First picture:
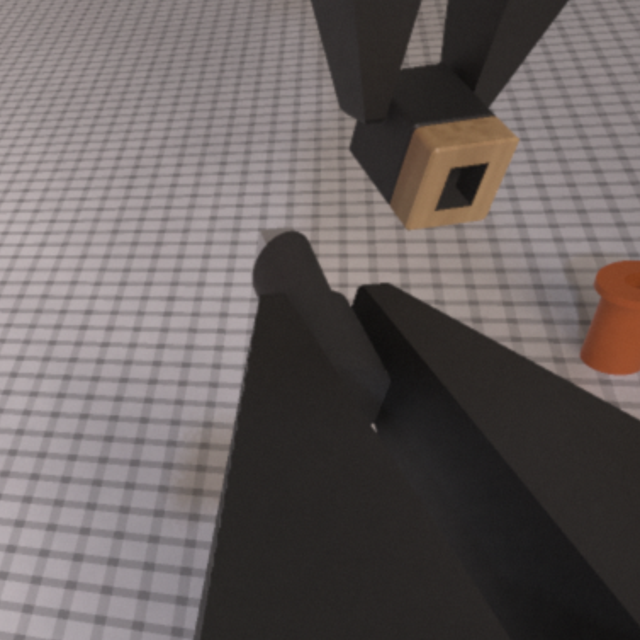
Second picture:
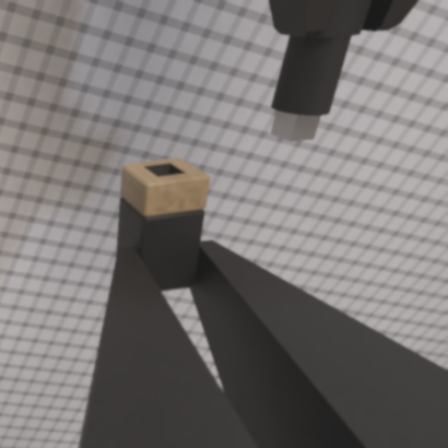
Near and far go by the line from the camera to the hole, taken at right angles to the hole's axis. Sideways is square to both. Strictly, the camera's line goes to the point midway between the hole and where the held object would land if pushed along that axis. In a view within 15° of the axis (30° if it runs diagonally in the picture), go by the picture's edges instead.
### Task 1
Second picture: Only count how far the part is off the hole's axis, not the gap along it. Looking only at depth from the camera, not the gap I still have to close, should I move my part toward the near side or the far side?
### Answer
Toward the near side.
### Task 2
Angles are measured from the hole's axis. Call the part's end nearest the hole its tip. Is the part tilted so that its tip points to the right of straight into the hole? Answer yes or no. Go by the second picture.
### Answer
no
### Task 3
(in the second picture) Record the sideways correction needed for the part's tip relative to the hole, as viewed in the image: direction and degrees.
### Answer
Right, 3°
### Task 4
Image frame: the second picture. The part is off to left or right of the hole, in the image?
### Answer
Right
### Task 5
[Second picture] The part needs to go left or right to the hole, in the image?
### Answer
Left
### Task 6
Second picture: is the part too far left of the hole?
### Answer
no
